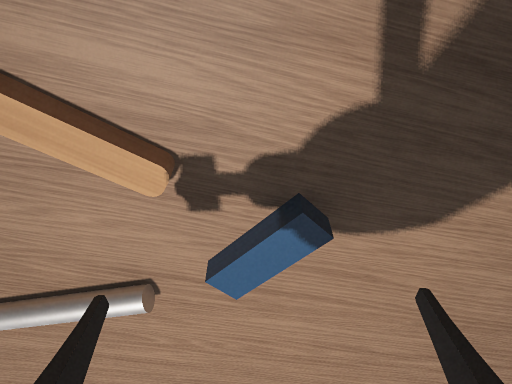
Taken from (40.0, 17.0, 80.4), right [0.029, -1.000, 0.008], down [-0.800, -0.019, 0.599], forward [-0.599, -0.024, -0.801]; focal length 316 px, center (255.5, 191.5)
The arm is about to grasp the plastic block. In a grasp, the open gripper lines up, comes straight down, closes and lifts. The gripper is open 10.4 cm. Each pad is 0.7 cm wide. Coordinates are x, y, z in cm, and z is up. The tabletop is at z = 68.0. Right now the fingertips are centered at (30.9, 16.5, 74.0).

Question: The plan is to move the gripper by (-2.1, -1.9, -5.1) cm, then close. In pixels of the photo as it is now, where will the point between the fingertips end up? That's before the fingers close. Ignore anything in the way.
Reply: (295, 234)

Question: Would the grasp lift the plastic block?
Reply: Yes.

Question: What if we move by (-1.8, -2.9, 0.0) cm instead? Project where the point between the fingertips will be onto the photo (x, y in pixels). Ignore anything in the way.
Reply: (337, 326)

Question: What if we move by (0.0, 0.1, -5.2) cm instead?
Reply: (256, 200)
